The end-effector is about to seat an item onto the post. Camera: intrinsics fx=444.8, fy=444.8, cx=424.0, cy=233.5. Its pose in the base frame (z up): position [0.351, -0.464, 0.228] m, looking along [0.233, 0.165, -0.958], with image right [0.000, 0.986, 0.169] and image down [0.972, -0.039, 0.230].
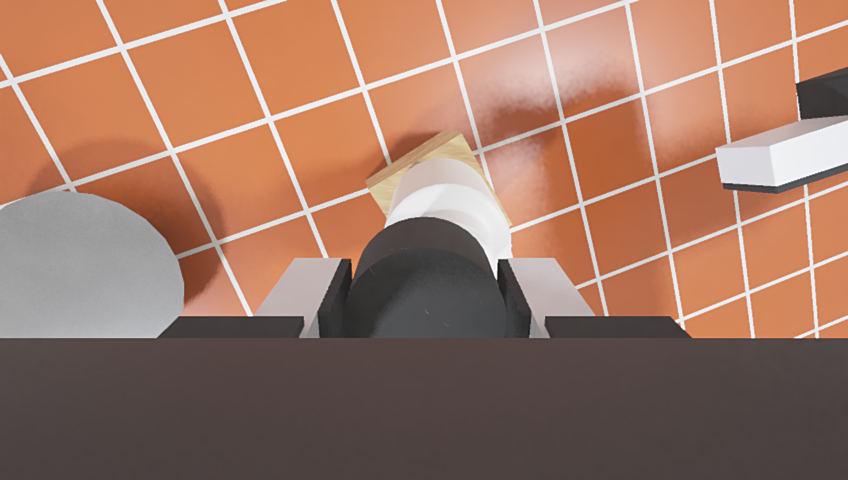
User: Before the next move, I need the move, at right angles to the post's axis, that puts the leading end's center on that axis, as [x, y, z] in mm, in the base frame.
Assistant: [6.3, 7.6, 0.6]
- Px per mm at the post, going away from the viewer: 3.0
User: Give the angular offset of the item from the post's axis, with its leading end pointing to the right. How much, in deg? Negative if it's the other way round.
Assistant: -1
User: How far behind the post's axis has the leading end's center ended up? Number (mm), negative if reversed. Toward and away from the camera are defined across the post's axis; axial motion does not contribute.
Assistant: -7
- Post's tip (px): [449, 267]
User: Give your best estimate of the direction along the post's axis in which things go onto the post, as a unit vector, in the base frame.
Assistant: [-0.10, 0.17, -0.98]
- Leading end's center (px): [423, 280]
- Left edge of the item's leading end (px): [356, 285]
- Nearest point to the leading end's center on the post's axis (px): [453, 303]
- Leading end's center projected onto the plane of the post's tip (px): [423, 247]
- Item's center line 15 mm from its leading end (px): [424, 311]
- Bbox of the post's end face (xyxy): [404, 224, 493, 306]
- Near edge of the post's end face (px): [446, 224]
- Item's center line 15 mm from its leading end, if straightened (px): [423, 310]
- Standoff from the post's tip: 23 mm
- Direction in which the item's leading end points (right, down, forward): [-0.01, -0.34, 0.94]
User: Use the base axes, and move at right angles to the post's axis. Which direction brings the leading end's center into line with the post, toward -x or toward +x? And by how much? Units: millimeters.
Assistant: 6 mm +x
